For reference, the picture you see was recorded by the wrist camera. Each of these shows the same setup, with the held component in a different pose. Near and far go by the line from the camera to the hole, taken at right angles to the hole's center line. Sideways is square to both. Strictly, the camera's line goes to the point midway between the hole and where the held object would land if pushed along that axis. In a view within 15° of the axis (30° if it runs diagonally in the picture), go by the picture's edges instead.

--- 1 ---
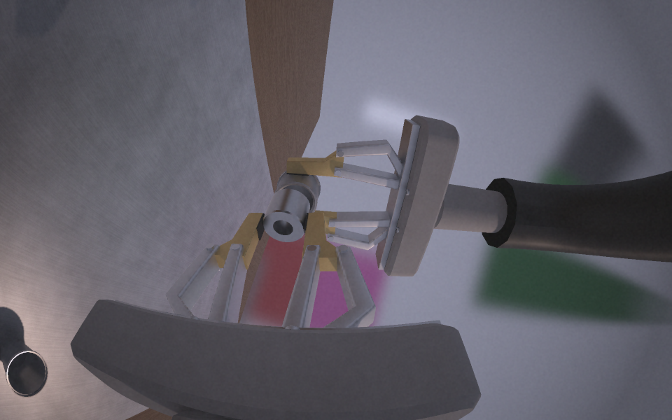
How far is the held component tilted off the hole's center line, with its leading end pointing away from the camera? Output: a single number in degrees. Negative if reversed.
-11
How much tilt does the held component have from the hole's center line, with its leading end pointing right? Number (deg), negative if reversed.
2
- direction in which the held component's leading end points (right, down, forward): [0.07, -0.64, 0.77]

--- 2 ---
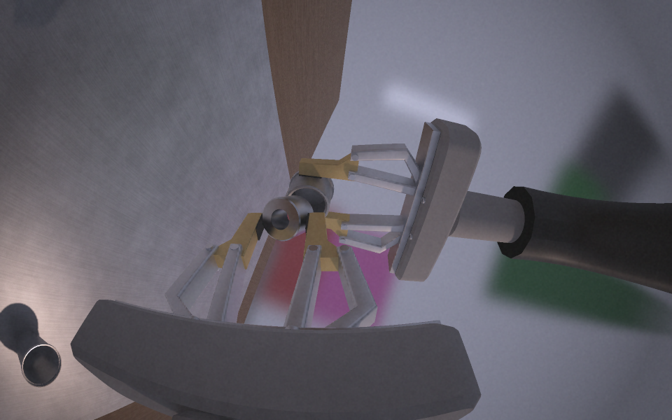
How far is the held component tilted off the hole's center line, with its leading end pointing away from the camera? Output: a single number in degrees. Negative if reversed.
23
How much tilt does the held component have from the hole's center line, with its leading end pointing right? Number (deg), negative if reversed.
21
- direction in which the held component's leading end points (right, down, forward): [0.27, -0.10, 0.96]

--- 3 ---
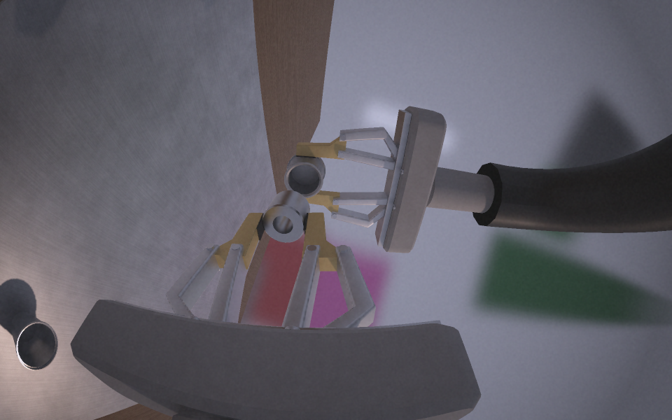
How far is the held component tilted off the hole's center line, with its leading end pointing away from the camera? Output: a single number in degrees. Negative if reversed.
1
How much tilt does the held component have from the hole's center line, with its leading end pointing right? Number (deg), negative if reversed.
5
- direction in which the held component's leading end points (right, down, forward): [0.05, -0.45, 0.89]

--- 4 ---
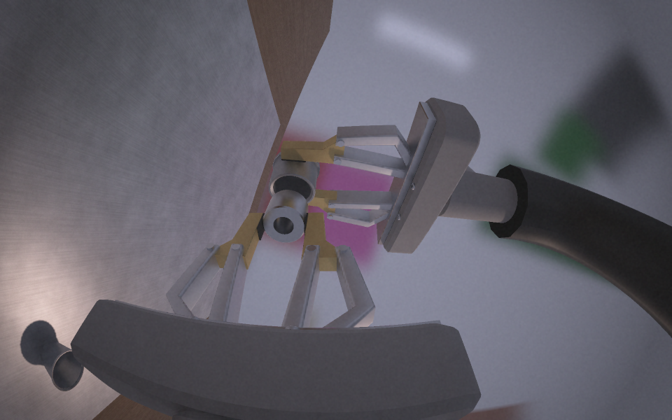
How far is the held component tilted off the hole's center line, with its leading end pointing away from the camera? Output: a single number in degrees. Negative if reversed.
20
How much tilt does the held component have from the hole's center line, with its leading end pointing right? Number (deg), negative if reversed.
3
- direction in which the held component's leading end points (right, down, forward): [-0.02, -0.50, 0.86]

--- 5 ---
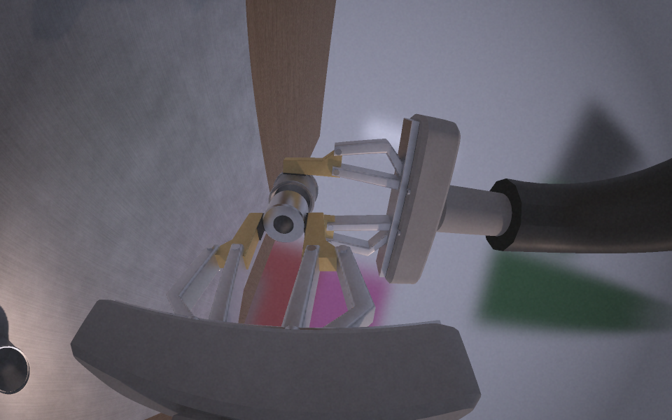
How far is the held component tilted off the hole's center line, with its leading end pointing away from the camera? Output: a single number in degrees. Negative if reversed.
0
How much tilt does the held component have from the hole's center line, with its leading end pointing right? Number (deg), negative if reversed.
0
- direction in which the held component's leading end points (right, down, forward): [-0.02, -0.43, 0.90]
